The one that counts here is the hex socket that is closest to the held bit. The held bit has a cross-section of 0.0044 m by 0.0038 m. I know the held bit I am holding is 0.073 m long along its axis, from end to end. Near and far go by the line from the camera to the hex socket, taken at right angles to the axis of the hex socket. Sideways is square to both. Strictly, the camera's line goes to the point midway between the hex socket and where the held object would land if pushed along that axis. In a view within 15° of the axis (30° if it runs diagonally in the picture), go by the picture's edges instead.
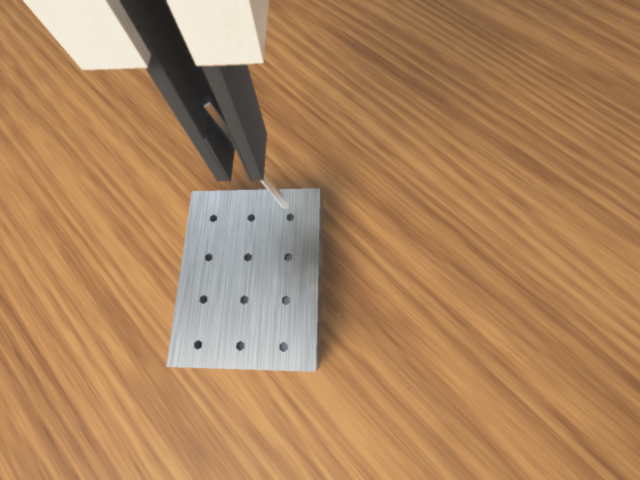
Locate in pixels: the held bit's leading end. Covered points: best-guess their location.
[285, 205]
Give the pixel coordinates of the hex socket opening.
[290, 217]
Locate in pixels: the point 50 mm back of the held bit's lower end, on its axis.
[241, 147]
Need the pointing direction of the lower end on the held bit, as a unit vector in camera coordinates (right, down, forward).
[0.22, 0.32, 0.92]
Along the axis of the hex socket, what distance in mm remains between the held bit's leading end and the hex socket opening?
20.1 mm
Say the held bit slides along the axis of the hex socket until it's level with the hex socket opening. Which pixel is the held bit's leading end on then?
[292, 219]
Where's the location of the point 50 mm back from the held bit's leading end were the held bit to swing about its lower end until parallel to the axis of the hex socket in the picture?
[258, 152]
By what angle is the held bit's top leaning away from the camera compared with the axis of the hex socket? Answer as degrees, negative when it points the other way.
7
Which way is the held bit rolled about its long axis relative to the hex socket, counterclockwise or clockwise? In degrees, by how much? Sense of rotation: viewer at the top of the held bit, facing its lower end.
Hard to tell from this view: probably between 29° clockwise and 5° counterclockwise. A closer look or another angle would help.
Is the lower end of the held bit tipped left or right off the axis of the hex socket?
Right
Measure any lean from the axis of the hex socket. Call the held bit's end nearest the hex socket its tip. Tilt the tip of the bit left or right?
Left
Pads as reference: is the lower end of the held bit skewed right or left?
Right
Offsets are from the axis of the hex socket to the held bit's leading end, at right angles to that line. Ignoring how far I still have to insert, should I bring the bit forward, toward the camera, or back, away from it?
I should bring it back.
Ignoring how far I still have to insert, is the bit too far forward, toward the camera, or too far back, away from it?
It's too far forward.
